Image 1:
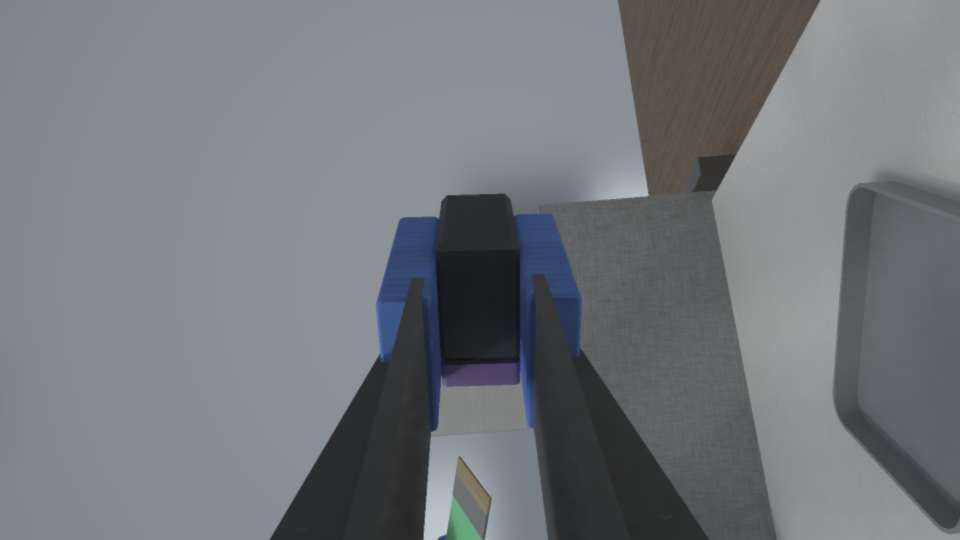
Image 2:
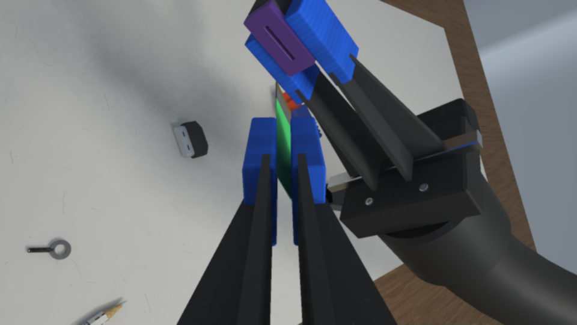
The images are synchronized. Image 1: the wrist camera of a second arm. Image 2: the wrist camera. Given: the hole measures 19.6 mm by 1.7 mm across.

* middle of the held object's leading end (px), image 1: [474, 476]
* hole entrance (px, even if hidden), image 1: [480, 345]
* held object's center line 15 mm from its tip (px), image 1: [464, 535]
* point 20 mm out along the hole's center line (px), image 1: [482, 421]
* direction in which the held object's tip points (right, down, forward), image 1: [0.15, -0.96, -0.22]
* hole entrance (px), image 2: [279, 43]
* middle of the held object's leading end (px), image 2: [283, 97]
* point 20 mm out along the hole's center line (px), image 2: [268, 70]
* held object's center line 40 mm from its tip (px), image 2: [284, 173]
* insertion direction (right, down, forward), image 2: [0.22, -0.75, 0.62]
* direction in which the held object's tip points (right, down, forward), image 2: [-0.02, -0.78, 0.62]
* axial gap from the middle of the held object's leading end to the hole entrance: 27.5 mm
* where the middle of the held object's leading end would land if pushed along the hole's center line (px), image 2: [297, 58]
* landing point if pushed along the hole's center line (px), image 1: [470, 370]
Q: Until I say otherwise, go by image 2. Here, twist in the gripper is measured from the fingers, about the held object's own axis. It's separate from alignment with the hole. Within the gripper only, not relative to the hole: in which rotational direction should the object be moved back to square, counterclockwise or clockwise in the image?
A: Clockwise
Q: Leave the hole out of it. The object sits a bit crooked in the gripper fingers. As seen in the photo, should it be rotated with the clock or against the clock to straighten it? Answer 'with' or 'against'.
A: with
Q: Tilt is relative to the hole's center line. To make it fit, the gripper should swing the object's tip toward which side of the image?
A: Right
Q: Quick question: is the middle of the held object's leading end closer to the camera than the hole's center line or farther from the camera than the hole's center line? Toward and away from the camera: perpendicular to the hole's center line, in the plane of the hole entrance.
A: farther
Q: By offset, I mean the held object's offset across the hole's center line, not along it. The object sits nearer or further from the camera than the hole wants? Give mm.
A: Further, 3.7 mm.
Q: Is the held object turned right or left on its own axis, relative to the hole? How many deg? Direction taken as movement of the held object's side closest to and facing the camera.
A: right, 22 deg
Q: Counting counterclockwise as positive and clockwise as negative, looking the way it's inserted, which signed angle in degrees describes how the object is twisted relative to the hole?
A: -22°
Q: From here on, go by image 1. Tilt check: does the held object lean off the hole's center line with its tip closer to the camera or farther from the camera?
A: farther
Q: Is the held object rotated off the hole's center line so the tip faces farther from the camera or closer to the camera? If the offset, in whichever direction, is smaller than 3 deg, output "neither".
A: farther
